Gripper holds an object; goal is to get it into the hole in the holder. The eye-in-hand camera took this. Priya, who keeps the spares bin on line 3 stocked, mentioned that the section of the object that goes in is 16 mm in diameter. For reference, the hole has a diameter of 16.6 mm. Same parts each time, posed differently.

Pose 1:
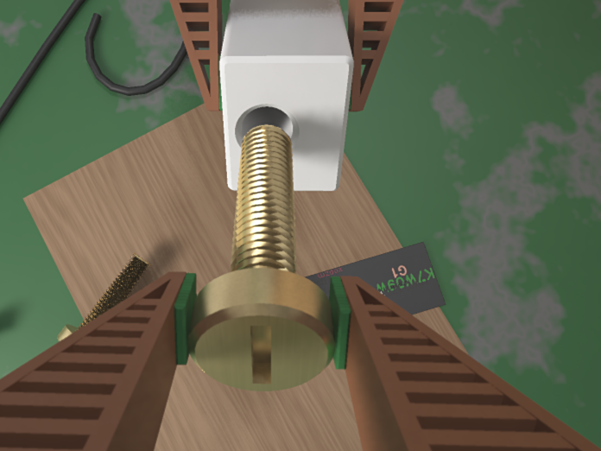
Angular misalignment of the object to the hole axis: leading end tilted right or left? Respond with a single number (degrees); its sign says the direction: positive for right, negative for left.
0

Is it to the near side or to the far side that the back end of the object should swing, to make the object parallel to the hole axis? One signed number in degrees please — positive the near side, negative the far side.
0

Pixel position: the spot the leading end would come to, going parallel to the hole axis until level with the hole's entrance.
(267, 132)

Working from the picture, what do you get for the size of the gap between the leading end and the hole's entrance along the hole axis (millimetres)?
7

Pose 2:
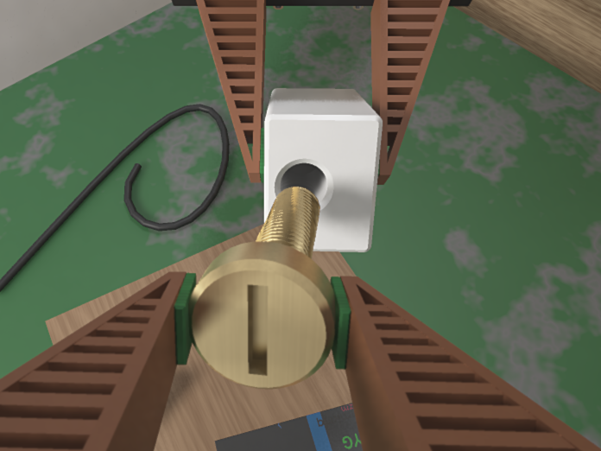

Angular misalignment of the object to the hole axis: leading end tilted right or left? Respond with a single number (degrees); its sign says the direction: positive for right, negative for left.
6

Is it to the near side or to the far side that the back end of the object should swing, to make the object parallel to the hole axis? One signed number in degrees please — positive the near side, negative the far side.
-1

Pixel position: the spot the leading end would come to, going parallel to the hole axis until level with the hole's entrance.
(296, 198)

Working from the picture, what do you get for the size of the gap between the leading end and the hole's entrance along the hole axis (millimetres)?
11

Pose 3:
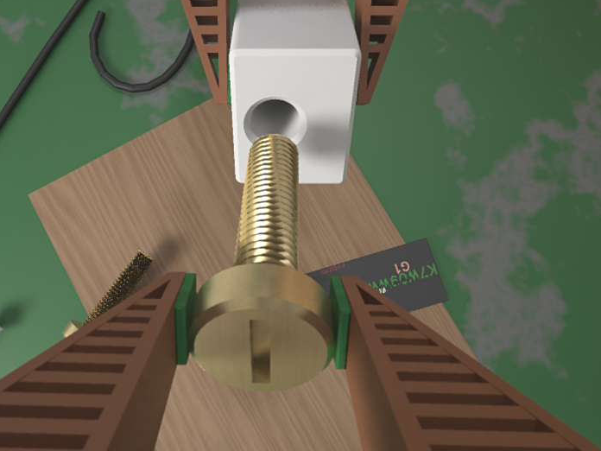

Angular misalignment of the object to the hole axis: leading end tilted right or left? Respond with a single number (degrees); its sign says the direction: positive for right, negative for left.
2

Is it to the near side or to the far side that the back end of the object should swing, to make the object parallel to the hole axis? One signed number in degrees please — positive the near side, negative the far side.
-3

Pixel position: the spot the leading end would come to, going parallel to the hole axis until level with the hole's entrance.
(273, 135)

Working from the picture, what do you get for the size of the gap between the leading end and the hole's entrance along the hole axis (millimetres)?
11

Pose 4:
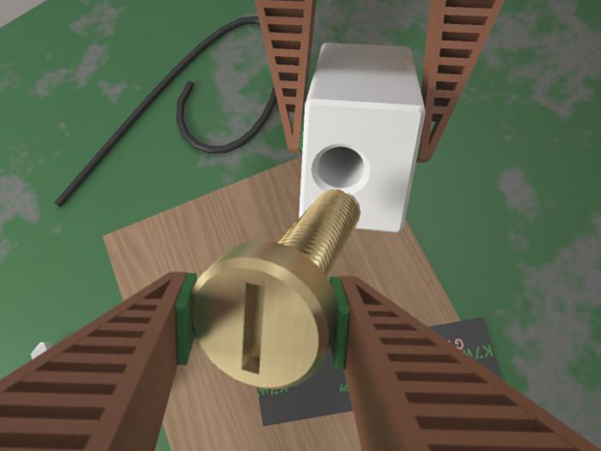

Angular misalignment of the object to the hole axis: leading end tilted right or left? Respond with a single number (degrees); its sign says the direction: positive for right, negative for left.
11

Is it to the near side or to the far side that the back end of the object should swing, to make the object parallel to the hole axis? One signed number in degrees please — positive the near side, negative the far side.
-12

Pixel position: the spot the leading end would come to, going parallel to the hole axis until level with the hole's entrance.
(339, 181)

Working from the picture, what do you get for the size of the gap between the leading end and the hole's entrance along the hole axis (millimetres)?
20

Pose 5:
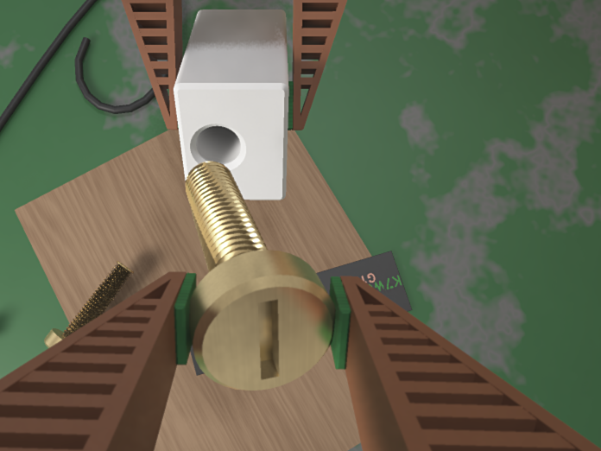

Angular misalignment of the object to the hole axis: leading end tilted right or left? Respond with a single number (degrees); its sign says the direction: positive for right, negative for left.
-13

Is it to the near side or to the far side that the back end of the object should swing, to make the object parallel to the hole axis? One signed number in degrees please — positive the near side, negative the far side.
-13

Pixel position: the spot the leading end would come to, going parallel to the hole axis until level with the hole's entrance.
(216, 138)

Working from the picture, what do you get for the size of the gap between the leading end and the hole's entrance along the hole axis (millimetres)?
27
